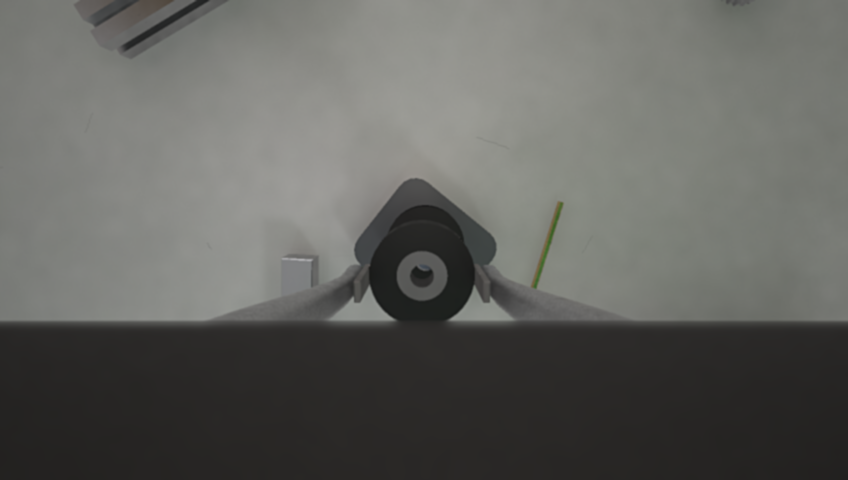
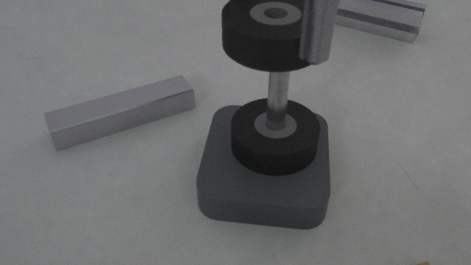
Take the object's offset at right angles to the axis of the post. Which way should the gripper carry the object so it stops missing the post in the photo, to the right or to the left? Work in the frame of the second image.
It should carry it to the right.
